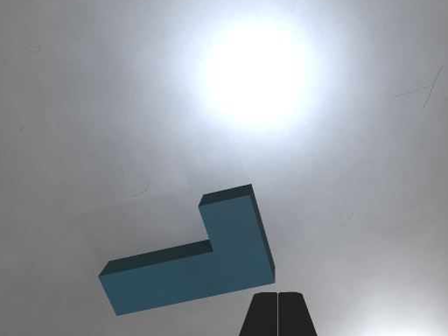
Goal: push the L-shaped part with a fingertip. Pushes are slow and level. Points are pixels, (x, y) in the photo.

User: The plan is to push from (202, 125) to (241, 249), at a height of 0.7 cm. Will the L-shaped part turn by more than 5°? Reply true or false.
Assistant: true

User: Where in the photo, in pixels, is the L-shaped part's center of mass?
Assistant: (199, 260)

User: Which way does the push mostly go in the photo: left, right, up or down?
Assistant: down
